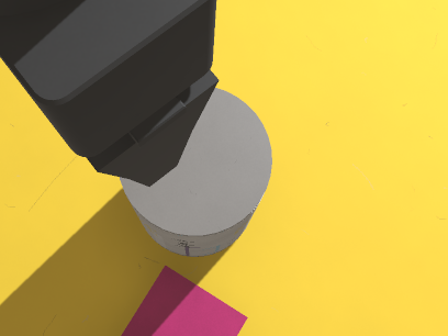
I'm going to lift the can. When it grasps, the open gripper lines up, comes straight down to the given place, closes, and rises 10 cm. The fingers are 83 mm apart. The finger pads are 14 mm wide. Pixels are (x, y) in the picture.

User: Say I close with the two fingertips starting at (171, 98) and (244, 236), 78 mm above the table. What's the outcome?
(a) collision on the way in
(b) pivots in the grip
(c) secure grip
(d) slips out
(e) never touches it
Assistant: c
